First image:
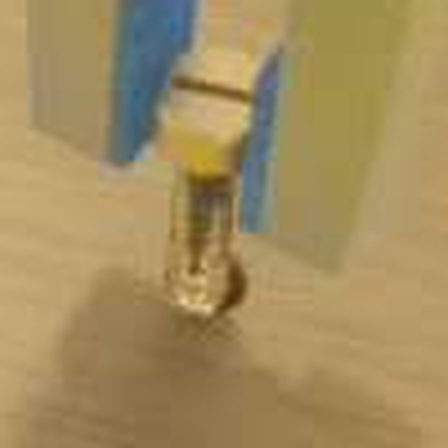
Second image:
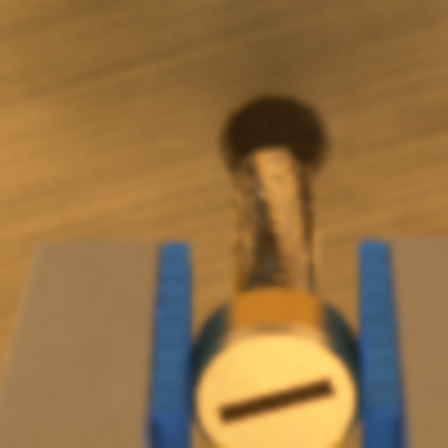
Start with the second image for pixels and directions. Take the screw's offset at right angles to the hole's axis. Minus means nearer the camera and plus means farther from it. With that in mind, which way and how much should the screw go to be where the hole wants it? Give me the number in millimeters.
-3 mm
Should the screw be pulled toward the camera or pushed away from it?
pulled
